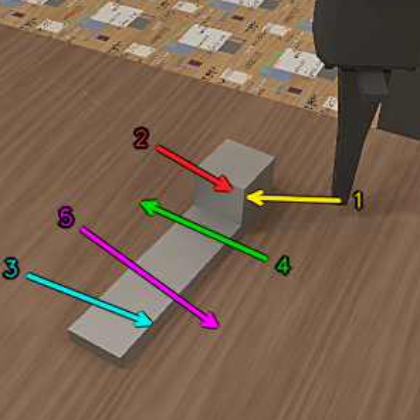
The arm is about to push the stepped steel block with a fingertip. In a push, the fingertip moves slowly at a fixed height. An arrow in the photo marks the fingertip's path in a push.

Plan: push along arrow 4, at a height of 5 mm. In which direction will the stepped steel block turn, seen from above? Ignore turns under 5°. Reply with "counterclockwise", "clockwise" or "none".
counterclockwise
